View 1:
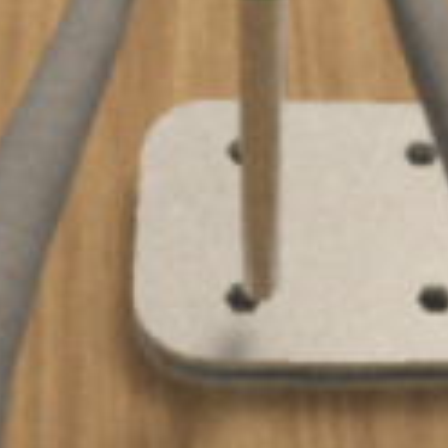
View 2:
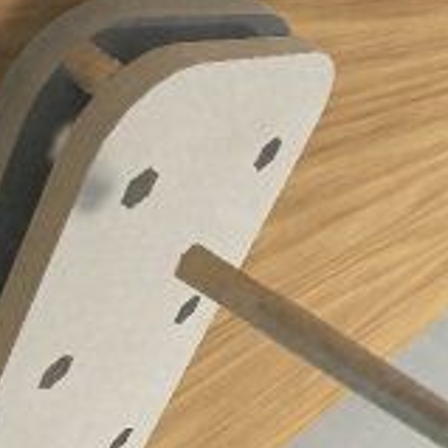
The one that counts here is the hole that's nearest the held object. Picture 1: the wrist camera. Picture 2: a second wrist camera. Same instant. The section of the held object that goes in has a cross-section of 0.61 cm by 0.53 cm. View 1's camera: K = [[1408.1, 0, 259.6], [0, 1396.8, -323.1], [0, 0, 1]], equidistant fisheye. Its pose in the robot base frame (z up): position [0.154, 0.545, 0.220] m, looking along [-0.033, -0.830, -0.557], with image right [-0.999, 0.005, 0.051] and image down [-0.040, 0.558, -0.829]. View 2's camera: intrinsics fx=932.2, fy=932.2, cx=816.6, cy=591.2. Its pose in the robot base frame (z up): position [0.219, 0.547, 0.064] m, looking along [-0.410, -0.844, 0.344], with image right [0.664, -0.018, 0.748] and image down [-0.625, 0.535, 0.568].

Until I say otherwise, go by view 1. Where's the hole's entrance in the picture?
(243, 298)
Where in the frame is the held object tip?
(260, 288)
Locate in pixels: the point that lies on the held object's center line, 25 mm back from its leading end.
(260, 202)
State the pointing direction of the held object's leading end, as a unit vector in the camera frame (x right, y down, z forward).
[0.00, 0.84, 0.54]
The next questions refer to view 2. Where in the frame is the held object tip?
(187, 259)
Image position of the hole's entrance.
(139, 188)
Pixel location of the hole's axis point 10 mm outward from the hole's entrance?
(215, 242)
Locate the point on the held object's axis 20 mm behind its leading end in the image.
(335, 354)
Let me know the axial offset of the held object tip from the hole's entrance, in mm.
9
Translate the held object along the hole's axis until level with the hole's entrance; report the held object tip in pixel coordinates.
(114, 208)
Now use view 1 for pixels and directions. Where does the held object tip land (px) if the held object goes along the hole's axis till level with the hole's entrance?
(257, 316)
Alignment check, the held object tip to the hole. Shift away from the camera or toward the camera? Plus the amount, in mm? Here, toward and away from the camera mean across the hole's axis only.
3 mm away
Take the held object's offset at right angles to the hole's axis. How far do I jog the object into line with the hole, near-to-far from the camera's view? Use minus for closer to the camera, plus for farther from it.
+3 mm
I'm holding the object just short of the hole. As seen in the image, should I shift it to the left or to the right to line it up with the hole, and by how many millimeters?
To the left, 3 mm
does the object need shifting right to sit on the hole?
no
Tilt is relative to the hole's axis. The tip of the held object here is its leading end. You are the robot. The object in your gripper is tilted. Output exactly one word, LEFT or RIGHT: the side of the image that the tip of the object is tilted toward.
RIGHT
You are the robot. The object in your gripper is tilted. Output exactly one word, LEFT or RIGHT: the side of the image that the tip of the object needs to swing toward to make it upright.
LEFT
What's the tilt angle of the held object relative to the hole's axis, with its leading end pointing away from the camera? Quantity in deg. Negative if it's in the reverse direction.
-0.8
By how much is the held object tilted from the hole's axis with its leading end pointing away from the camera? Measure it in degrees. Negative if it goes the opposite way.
-0.8
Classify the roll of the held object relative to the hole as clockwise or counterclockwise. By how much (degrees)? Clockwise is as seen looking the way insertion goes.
0.3° clockwise
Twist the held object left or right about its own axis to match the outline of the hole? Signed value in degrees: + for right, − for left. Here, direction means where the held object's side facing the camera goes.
+0.3
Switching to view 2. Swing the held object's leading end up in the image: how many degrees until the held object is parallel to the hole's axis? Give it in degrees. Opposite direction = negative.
+3.1
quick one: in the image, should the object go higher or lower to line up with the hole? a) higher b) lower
a
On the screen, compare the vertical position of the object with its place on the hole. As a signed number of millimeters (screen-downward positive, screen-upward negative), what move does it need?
-4 mm
